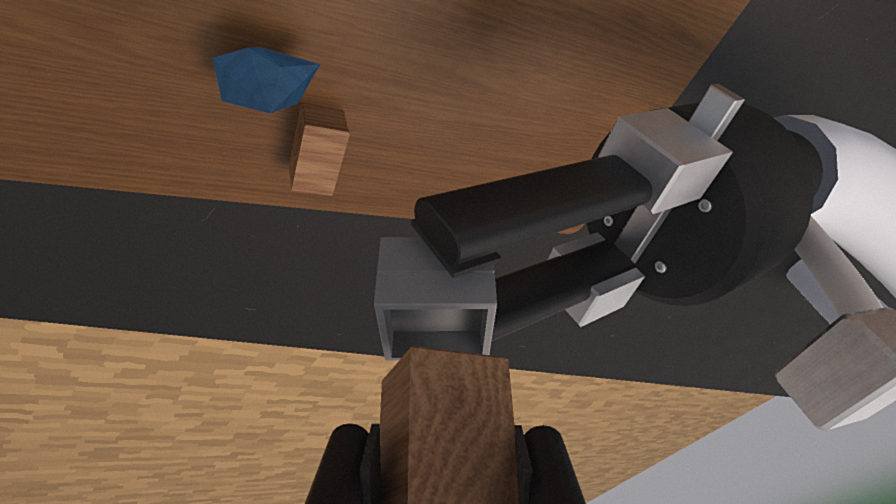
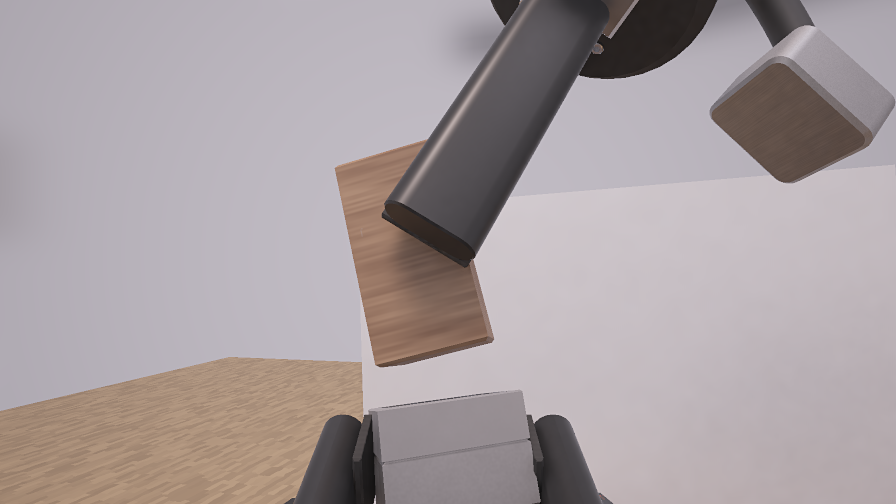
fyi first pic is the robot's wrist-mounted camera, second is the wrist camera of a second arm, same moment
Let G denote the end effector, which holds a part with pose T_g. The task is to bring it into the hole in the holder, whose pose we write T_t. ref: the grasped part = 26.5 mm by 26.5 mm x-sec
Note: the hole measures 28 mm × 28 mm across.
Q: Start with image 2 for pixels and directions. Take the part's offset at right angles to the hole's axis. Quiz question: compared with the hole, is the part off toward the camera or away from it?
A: Toward it

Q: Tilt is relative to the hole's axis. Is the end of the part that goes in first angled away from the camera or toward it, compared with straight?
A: away

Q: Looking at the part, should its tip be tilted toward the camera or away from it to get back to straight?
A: toward

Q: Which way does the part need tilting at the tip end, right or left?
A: Left

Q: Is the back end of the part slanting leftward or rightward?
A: It slants leftward.

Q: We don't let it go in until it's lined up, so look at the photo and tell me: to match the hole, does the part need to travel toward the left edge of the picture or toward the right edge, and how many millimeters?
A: Toward the left edge, 2.1 mm
